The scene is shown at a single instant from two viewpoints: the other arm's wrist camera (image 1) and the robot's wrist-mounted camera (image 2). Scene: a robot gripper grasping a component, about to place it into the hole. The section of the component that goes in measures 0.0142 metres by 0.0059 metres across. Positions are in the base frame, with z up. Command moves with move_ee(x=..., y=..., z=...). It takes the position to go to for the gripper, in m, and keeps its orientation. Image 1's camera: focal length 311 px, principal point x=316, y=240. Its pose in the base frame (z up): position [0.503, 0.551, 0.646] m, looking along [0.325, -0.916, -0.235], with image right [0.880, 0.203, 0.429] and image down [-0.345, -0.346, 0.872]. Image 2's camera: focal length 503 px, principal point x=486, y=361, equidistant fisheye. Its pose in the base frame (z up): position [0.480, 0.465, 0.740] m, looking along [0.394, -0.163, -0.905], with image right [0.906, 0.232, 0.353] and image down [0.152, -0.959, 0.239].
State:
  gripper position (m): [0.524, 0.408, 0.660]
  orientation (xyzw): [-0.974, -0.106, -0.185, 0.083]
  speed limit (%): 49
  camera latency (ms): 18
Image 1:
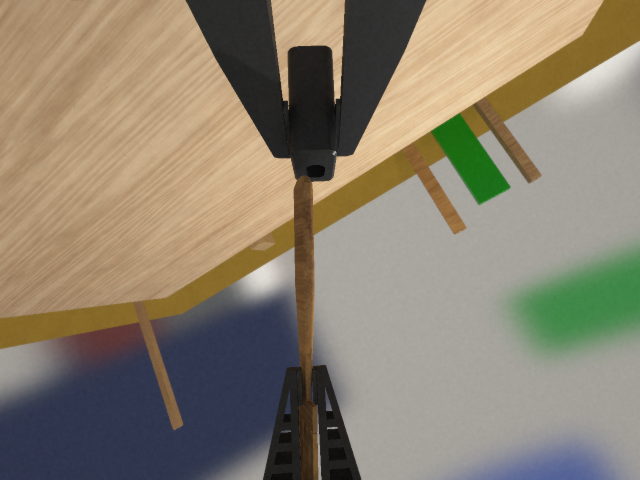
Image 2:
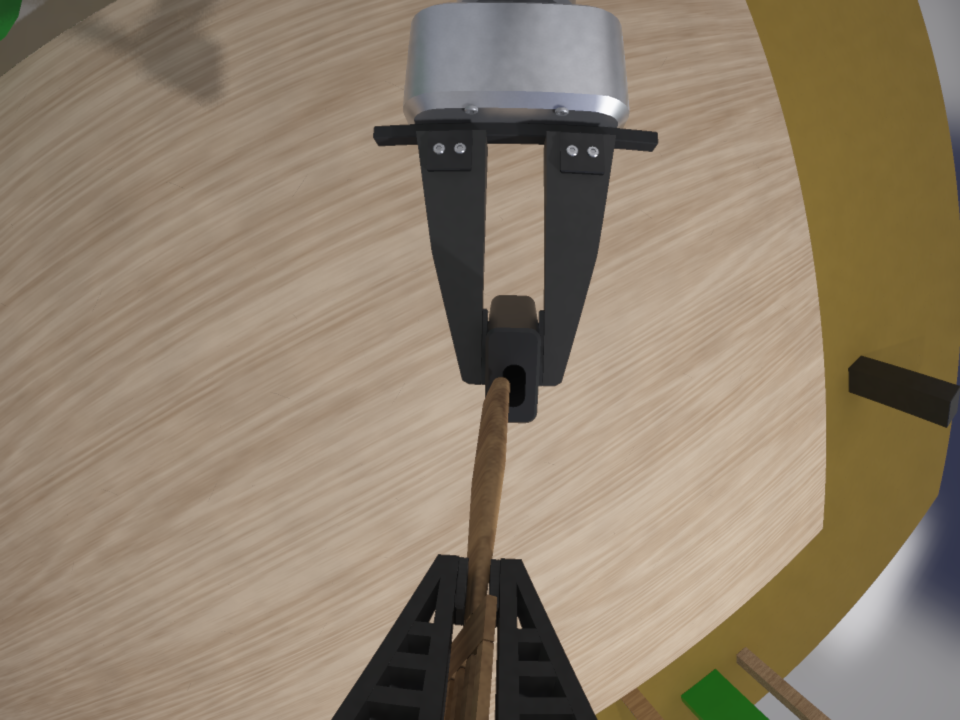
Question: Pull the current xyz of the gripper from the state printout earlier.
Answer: [0.524, 0.408, 0.660]
